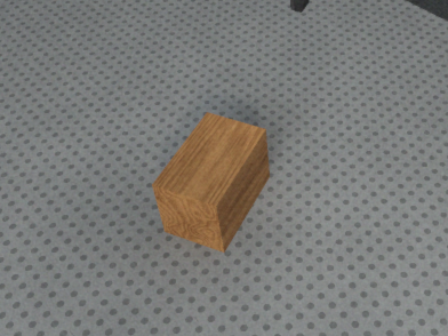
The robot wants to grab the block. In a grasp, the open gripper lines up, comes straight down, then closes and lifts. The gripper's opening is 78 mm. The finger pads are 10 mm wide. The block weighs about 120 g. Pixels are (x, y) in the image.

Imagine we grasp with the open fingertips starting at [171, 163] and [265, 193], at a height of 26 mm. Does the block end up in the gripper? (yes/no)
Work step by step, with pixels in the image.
Way in: clear.
The fingers overlap it by 27 mm from their tips.
Width at the pads: 48 mm
Once gripped, the pads press on it head-on.
Weight: about 120 g
Center of mass: [215, 180], 4 mm horizontally from the middle of where it's gripped
The pads can hold that.
Answer: yes
